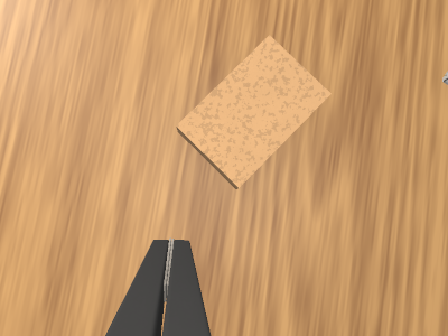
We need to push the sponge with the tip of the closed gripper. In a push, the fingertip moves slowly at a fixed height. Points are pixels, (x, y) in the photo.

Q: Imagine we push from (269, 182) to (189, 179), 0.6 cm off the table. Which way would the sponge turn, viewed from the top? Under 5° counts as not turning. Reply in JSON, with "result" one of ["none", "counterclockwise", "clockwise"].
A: {"result": "clockwise"}
